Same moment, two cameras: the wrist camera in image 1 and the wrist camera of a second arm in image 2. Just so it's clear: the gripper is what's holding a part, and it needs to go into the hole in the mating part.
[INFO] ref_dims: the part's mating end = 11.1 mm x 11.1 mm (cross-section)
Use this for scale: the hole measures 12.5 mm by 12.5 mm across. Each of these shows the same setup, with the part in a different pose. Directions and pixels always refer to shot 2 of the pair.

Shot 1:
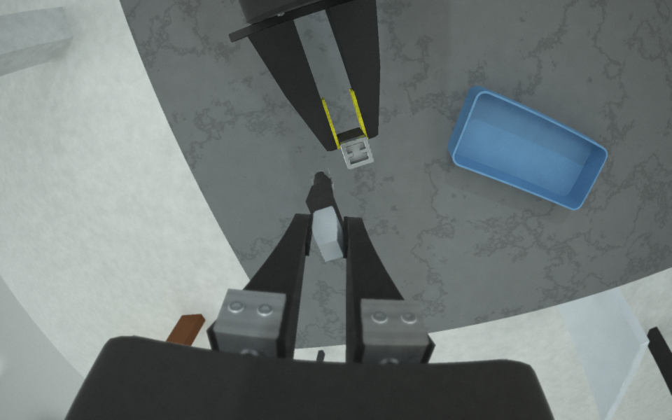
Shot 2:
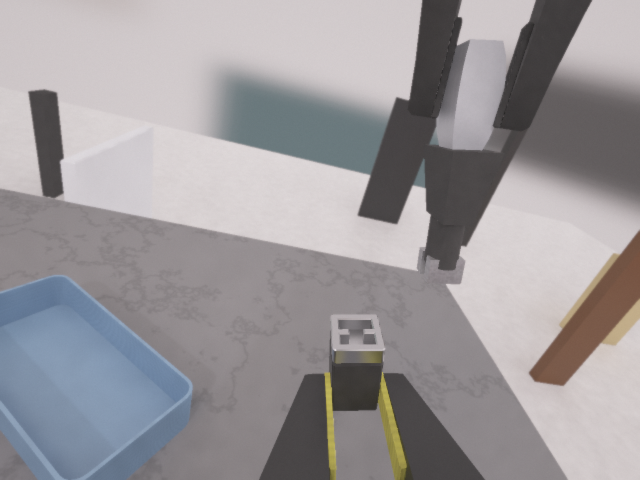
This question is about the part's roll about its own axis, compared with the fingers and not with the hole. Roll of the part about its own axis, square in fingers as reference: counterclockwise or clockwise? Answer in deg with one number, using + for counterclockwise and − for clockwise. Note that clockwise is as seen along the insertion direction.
22

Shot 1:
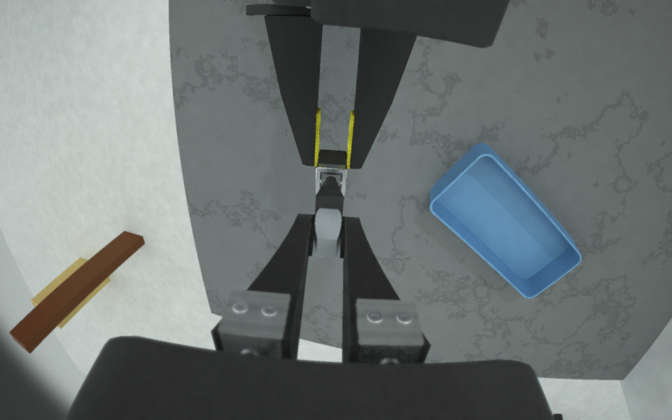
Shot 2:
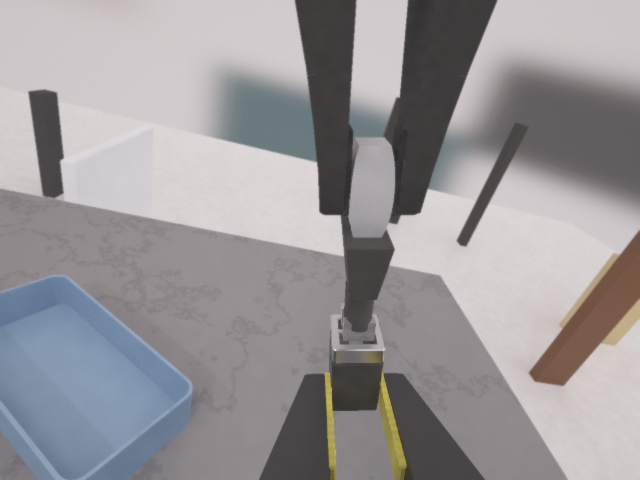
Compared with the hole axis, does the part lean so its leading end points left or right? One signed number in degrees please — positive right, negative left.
0
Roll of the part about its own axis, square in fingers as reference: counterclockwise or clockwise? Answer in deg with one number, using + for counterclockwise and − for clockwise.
0

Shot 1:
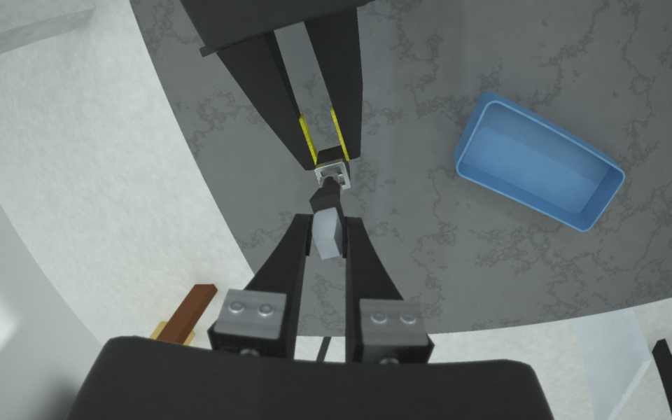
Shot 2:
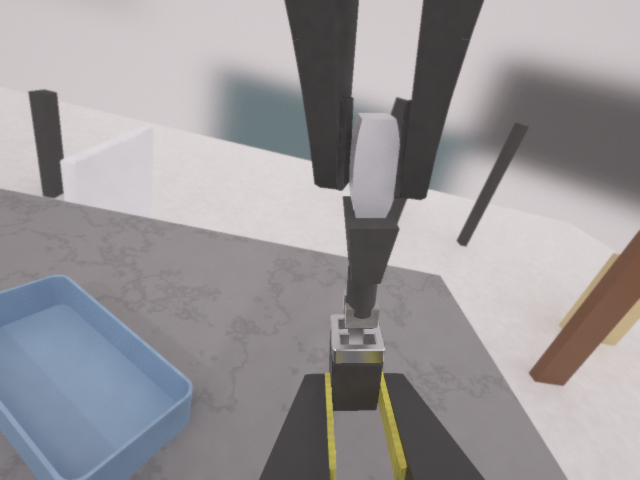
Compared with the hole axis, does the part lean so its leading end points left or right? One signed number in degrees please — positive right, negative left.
0
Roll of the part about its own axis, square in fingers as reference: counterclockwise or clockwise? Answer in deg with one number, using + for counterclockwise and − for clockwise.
20

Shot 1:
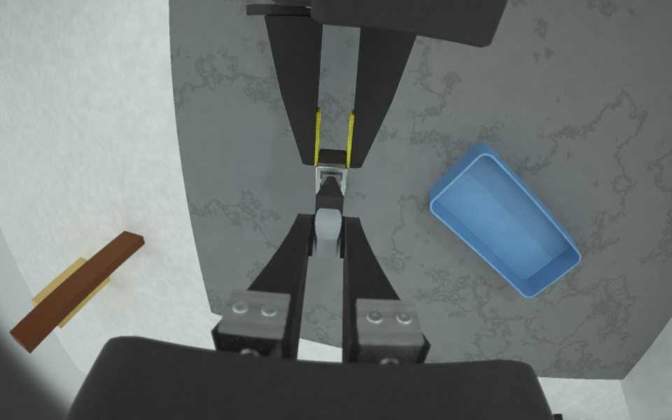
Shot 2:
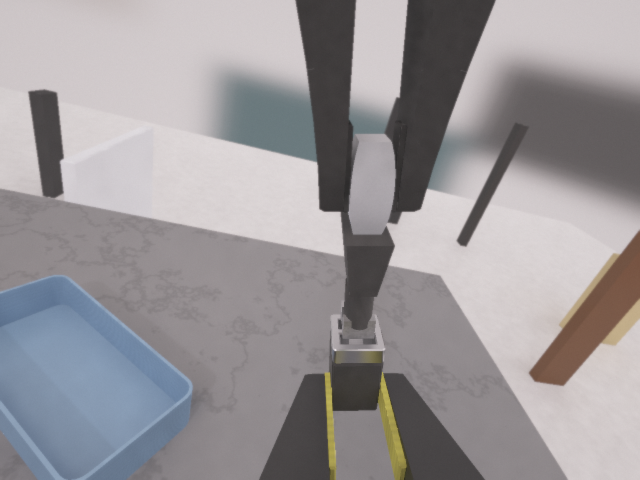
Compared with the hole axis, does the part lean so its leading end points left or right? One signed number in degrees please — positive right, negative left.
0
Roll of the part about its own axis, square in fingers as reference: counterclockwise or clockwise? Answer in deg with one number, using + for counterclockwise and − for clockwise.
0

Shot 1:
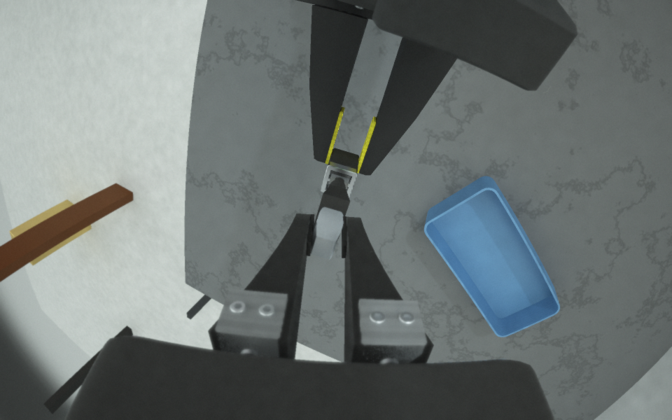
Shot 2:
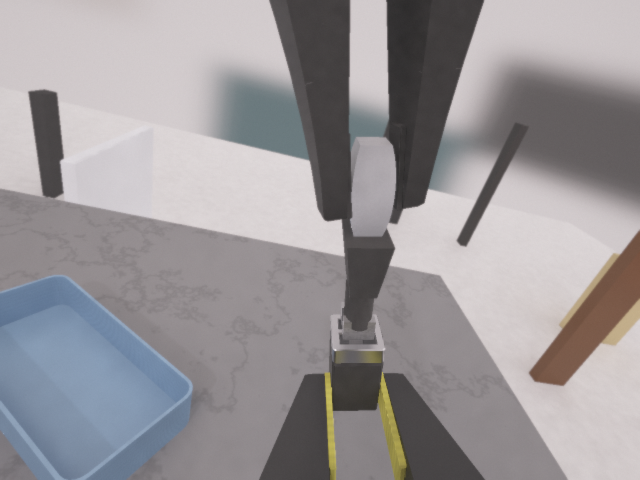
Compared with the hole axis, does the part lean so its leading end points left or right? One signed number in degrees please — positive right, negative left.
0
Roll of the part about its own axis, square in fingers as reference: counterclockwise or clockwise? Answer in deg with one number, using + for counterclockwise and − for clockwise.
-12

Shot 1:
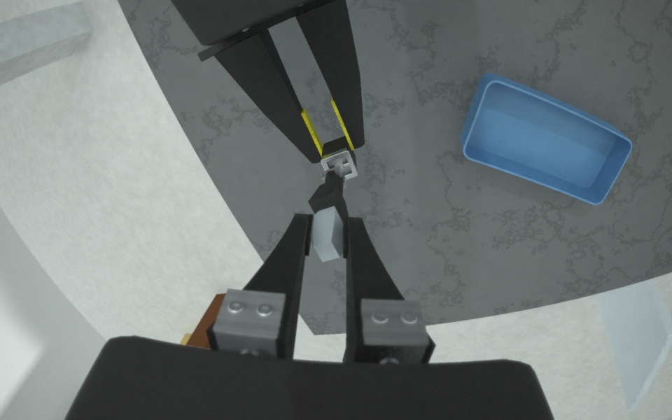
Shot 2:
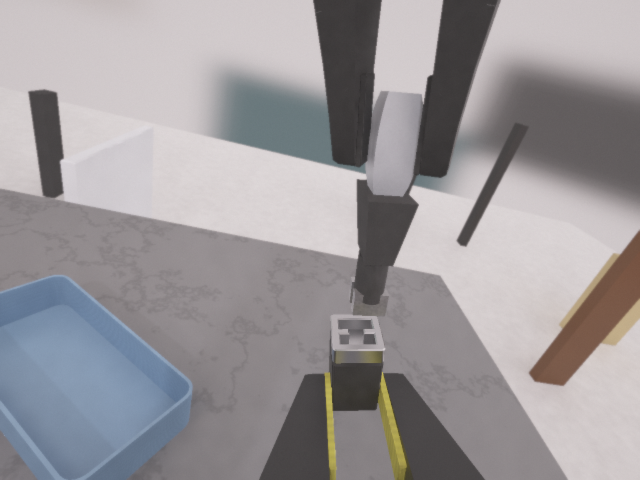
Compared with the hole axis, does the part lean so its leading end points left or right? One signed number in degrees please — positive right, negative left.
-3
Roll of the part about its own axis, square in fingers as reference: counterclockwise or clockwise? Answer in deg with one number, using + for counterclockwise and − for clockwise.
27
